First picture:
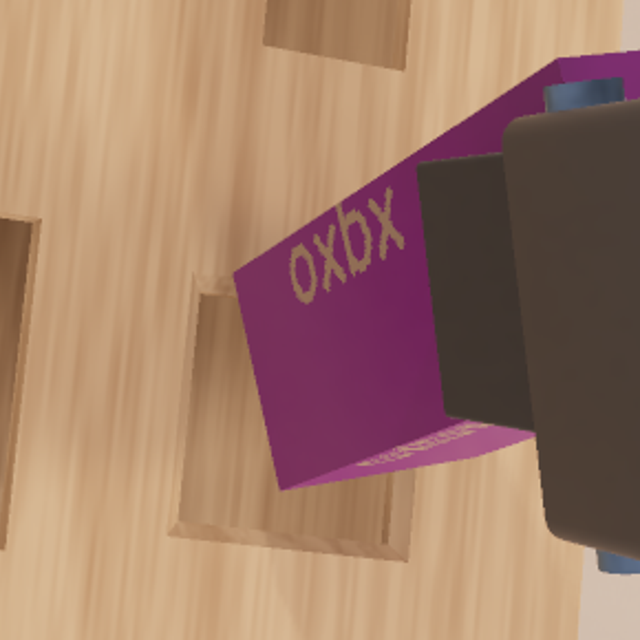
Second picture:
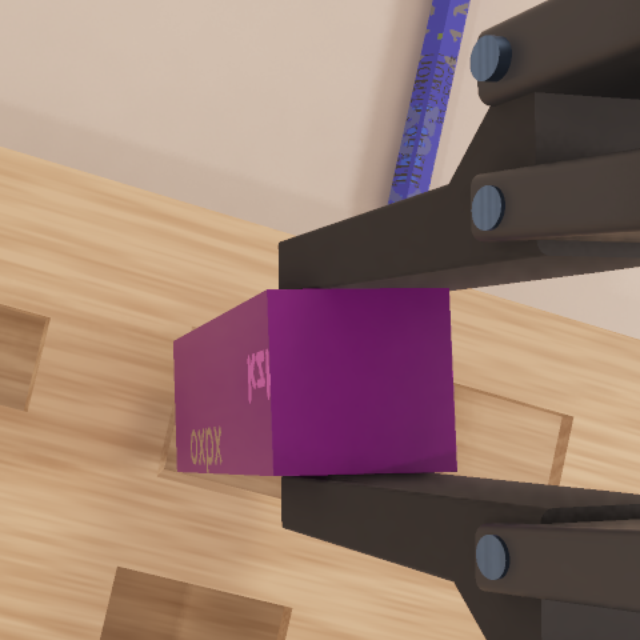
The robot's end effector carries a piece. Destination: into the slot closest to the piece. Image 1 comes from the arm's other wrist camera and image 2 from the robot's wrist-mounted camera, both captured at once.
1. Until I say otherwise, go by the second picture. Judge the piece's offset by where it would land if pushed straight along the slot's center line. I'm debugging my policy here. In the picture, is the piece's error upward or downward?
Upward
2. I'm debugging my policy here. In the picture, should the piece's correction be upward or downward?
Downward
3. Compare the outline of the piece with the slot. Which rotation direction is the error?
Counterclockwise
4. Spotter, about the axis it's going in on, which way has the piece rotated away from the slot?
Counterclockwise
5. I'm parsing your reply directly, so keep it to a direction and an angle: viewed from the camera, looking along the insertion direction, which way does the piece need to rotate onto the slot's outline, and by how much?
clockwise 15°
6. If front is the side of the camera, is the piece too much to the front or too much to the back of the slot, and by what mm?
Too much to the front, 5.1 mm.
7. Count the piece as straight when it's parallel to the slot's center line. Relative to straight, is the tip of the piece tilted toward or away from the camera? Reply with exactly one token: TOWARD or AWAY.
AWAY
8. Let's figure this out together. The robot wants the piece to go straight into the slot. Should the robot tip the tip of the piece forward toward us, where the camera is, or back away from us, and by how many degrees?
Forward toward us, 9 degrees.
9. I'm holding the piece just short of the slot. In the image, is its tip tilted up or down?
Down
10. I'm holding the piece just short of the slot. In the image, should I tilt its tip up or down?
Up
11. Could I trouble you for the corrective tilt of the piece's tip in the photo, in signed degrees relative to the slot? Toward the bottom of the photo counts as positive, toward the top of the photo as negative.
-2°
